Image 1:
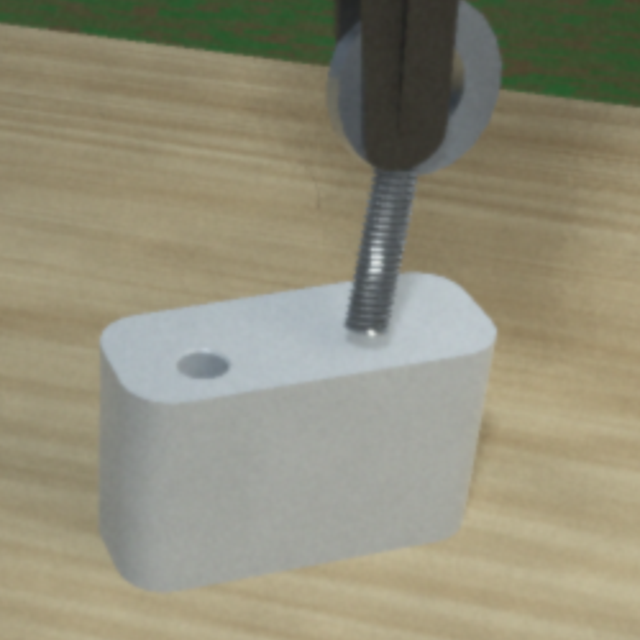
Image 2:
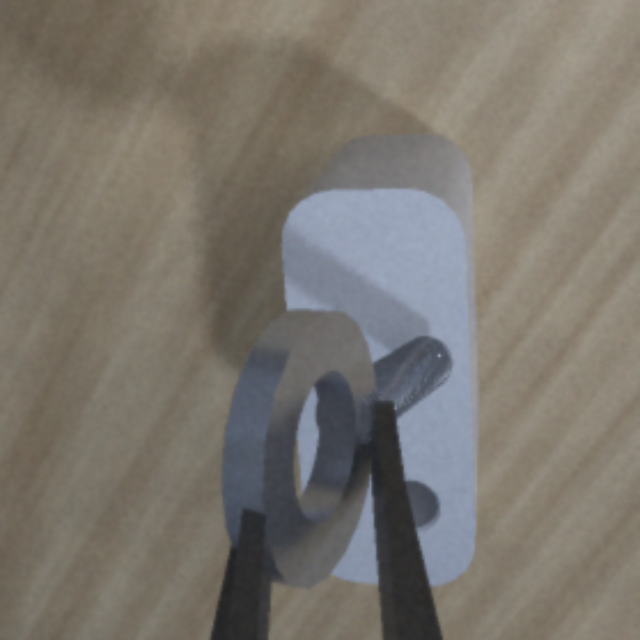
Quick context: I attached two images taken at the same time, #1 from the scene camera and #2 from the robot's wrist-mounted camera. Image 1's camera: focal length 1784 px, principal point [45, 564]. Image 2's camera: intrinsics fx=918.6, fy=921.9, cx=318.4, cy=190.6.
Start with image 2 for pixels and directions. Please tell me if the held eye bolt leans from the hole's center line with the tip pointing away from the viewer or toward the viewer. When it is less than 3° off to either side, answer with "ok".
Away

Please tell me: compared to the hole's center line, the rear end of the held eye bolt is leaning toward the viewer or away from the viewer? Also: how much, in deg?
Toward, 9.5°

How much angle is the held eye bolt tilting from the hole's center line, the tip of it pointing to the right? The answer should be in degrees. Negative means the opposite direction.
+16.4

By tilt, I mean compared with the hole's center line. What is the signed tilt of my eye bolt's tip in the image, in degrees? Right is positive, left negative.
16.4°

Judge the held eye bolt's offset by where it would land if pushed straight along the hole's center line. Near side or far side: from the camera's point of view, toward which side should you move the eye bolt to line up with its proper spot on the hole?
Far side

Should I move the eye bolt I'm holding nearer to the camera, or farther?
I should move it farther.
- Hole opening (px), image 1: [202, 363]
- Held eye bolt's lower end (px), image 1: [365, 330]
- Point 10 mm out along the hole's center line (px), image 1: [205, 313]
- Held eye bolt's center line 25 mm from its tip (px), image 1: [393, 185]
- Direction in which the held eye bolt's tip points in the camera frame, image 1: [-0.12, 0.92, 0.38]
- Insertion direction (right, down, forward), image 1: [0.01, 0.77, 0.64]
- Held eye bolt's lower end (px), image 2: [428, 361]
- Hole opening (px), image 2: [410, 506]
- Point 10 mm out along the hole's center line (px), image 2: [405, 544]
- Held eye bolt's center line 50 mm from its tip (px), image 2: [271, 466]
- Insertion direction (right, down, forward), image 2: [0.18, -0.26, 0.95]
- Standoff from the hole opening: 4 mm
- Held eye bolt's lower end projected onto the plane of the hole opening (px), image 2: [430, 348]
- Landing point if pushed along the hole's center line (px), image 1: [362, 351]
